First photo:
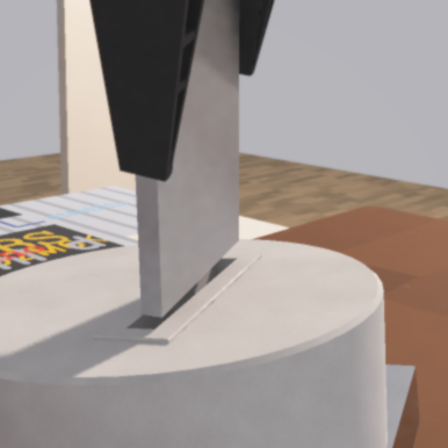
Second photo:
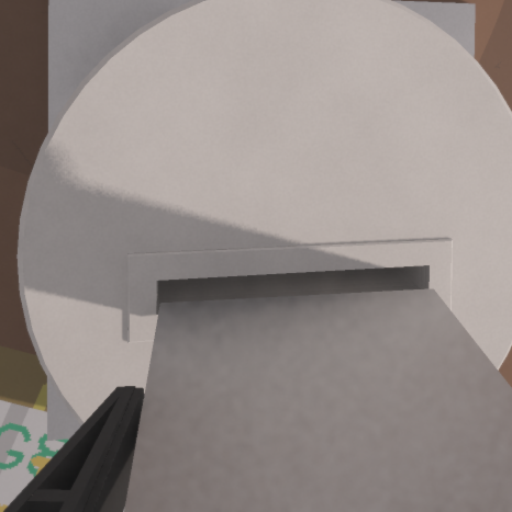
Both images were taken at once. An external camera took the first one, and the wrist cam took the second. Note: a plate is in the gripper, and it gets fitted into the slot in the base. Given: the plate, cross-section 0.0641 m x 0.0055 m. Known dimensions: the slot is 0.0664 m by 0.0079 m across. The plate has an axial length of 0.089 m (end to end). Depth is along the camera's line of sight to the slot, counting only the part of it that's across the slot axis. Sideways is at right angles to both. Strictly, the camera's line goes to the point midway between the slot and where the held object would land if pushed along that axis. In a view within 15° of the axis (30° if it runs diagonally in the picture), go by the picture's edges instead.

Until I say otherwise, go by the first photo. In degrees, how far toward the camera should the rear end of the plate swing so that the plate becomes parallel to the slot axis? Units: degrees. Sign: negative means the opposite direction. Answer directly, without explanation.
-5
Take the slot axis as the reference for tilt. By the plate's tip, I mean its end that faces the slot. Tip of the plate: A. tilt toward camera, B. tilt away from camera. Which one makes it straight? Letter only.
A
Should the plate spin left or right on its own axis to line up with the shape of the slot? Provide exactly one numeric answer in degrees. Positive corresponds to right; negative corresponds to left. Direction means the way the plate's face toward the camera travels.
0
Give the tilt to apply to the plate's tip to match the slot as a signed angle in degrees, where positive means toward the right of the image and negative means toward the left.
+4°
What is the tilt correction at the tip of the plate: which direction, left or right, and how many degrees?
Right, 4°
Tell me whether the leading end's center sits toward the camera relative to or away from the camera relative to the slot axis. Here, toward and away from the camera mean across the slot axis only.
Toward
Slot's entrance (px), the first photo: [188, 289]
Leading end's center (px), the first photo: [195, 273]
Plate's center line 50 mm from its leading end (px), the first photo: [192, 93]
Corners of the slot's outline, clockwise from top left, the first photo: [126, 328], [214, 258], [237, 258], [155, 329]
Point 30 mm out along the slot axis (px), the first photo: [178, 184]
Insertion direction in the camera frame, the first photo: [0.09, 0.96, 0.27]
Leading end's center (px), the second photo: [301, 306]
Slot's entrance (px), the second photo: [299, 288]
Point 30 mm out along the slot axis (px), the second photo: [326, 335]
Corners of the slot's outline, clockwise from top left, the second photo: [156, 280], [429, 265], [429, 296], [156, 314]
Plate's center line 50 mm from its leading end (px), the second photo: [341, 438]
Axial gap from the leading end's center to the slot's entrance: 4.6 mm
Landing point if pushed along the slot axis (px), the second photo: [298, 300]
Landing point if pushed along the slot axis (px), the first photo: [197, 289]
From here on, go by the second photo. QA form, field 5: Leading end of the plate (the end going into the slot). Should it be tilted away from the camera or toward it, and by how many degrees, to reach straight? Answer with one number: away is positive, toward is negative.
3°
